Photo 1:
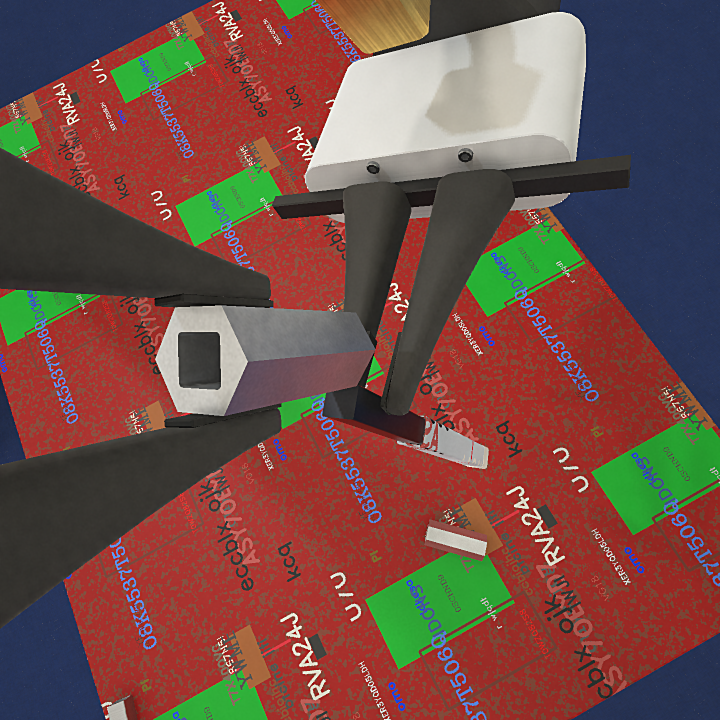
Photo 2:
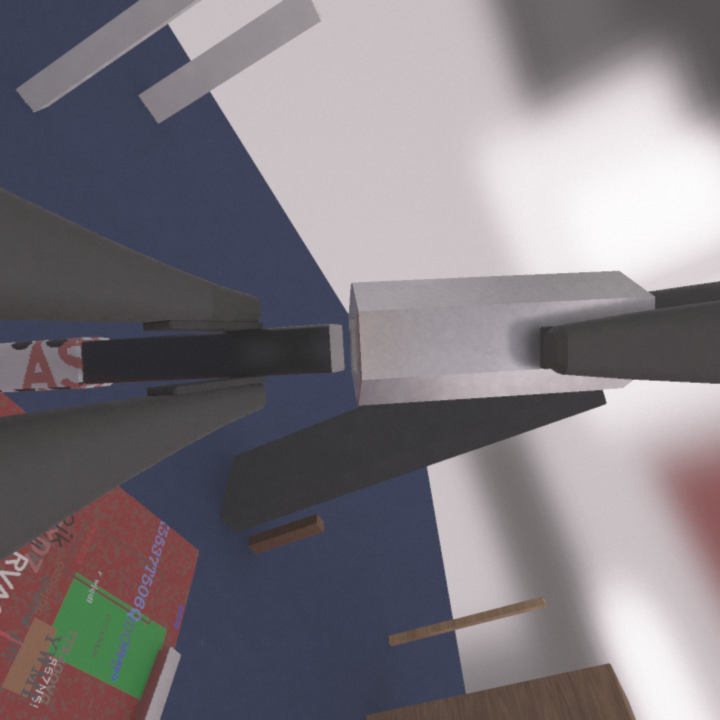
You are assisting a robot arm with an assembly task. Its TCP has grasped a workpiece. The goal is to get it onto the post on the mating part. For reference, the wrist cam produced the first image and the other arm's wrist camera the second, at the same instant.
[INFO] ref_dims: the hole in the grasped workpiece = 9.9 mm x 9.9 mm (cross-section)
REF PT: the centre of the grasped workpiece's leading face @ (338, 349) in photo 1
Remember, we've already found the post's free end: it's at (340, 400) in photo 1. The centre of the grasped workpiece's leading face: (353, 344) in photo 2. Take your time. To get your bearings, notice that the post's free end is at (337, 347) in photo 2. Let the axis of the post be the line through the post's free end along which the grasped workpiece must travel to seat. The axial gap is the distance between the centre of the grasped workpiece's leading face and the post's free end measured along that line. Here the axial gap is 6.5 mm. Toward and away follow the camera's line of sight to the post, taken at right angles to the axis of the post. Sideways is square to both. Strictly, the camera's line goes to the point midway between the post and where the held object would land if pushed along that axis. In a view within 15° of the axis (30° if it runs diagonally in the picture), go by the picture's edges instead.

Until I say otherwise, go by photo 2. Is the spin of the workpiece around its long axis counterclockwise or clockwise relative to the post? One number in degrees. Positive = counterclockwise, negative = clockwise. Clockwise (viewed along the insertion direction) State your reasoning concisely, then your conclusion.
Across its leading end, its midline runs from (350, 286) to (356, 401)
Matched to the post, that would run from (350, 286) to (356, 402)
So it's rolled about 2° counterclockwise
So: 2
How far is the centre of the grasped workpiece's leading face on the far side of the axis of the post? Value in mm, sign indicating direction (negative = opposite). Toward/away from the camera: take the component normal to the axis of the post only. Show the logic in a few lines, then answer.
Photo 2: leading end at (353, 344), post at (337, 347)
Photo 1: leading end at (338, 349), post at (340, 400)
Let g be the gap along the axis, d the offset away from photo 2's camera, and s the offset downward in photo 2
s ≈ -0.5 mm
In photo 2 it looks 2.9 mm out along the axis: 0.96 g + 0.27 d = 2.9
In photo 1 it looks -12.1 mm across the axis (down is positive): 0.97 d + 0.25 s = -12.1
Solving: g = 6.5 mm, d = -12.3 mm
So: -12.3
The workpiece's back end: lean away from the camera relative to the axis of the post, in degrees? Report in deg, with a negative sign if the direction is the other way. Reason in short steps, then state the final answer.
If it were straight, the workpiece would be seen about 76° from end-on
It's seen about 95° from end-on
Its back end leans 95 - 76 = 19° away from the camera, so its leading end points toward the camera
So: 19
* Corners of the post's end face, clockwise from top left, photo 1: (328, 381), (359, 384), (353, 419), (321, 416)
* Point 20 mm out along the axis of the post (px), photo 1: (301, 384)
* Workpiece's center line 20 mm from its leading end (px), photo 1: (294, 352)
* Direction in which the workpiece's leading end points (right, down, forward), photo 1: [0.46, -0.04, 0.88]
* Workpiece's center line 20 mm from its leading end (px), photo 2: (465, 338)
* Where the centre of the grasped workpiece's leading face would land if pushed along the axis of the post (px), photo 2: (318, 346)
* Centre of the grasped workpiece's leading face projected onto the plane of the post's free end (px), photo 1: (349, 355)
